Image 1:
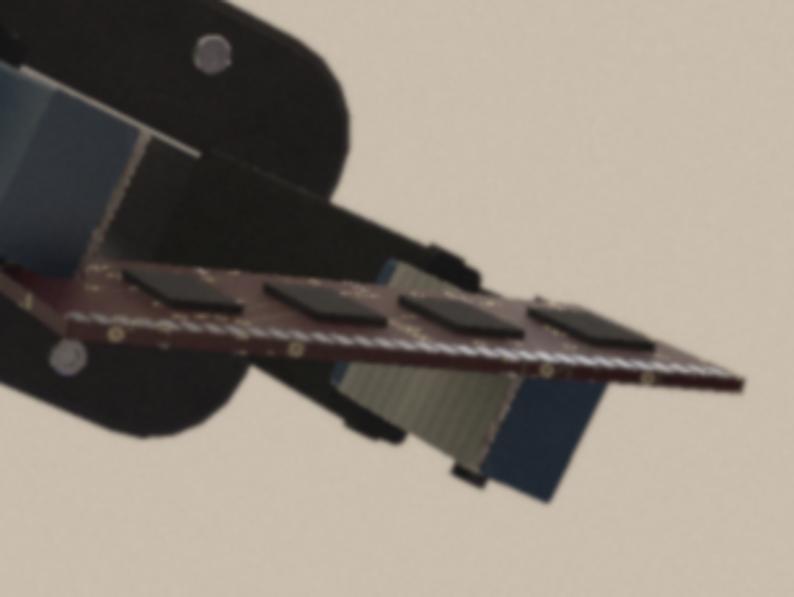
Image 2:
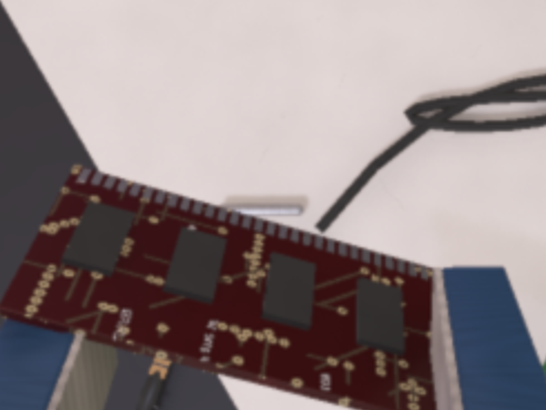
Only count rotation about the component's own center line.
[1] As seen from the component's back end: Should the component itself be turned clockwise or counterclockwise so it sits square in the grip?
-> Counterclockwise
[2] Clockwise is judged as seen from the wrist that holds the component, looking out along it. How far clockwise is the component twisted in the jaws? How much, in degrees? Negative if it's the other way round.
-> +19
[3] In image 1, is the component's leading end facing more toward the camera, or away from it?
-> Toward
